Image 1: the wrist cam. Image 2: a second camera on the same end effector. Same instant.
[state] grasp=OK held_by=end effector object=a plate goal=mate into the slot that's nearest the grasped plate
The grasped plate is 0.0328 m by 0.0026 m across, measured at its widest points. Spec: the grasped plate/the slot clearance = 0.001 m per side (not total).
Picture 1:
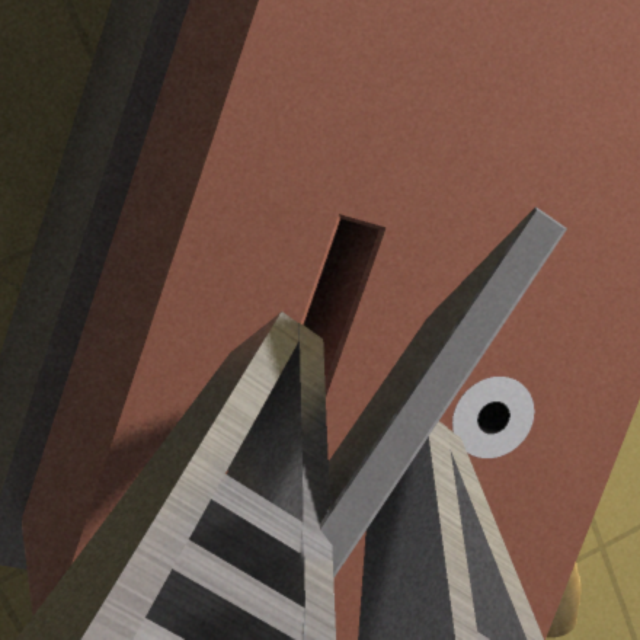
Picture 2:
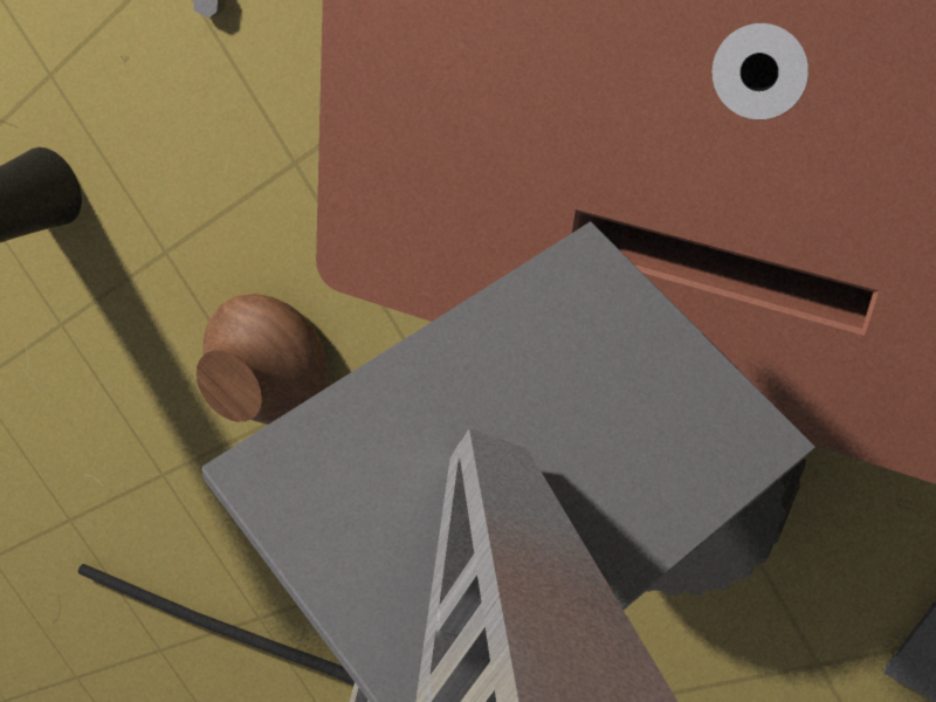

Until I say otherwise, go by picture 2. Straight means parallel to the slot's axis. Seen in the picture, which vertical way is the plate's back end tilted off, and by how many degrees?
Down, 15°

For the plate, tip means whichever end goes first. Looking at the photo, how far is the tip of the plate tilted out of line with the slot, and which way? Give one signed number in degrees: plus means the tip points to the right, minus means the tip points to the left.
25°

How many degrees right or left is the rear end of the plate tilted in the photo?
25° left.

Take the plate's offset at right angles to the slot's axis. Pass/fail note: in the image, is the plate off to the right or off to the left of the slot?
Off to the right

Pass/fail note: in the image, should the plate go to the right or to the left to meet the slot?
To the left

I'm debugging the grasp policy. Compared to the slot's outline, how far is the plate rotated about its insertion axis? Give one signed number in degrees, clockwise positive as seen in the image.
20°

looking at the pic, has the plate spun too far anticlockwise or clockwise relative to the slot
clockwise
